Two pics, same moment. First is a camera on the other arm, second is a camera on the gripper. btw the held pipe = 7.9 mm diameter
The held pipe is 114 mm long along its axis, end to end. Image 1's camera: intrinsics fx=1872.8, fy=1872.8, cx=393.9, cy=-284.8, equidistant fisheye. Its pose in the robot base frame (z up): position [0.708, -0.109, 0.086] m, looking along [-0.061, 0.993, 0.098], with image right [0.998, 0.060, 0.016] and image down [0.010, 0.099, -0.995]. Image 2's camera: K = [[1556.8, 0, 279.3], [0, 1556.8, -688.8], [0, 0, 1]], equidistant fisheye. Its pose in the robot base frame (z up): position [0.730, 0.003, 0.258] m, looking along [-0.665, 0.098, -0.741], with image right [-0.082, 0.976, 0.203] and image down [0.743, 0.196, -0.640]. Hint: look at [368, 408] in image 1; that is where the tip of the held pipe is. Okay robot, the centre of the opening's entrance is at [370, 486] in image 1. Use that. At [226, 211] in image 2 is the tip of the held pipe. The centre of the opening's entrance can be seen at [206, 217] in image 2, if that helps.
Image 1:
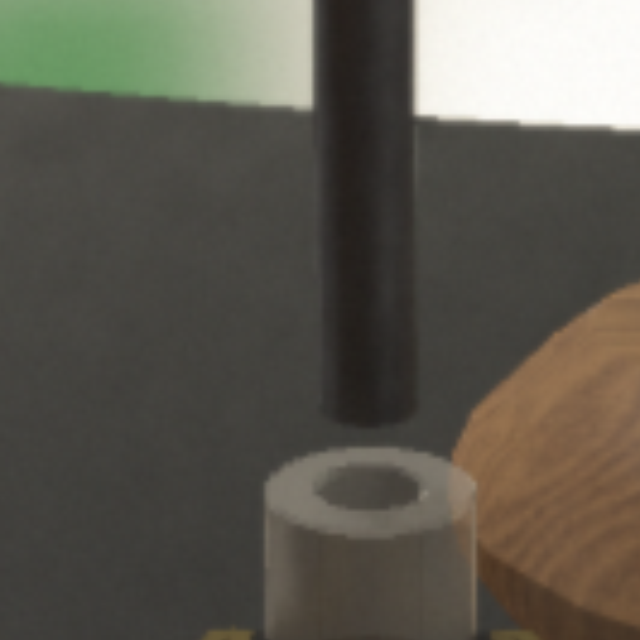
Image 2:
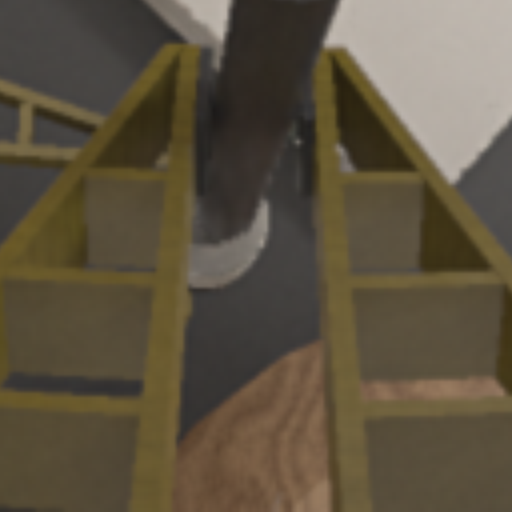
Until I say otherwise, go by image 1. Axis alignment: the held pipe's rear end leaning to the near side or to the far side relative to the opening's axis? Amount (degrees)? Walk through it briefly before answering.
If it were straight, the held pipe would be seen about 68° from end-on
It's seen about 67° from end-on
Its rear end leans 68 - 67 = 1° to the near side, so its tip points to the far side
=> Near side, 1 degree
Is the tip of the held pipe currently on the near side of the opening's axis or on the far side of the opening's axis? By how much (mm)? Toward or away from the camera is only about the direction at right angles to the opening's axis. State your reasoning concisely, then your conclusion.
Tip at [368, 408], opening at [370, 486]
Gap along the axis ≈ 5.9 mm
Pushed straight in, it lands at [369, 474]
Its miss has a component of 11.5 px to the far side
Scale that way ≈ 5.03 px/mm
Offset = 11.5 / 5.03 = 2.3 mm
=> Far side, 2.3 mm
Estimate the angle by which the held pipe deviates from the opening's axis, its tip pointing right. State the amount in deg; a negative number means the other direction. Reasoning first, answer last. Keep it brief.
Tip at [368, 408]
30 mm back along its center line: [364, 44]
If it were straight, that would be at [367, 43]
The difference has a component of 3.2 px left
At about 13.14 px/mm, that's 3.2 / 13.14 = 0.2 mm
Its rear end leans asin(0.2 / 30) = 0° that way
=> 0
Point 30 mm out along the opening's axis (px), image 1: [369, 125]
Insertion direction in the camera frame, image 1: [0.00, 1.00, 0.02]
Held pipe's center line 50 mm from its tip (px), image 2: [246, 137]
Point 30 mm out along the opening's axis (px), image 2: [218, 182]
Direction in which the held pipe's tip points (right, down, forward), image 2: [-0.07, 0.67, 0.74]
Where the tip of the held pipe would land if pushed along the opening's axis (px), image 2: [223, 217]
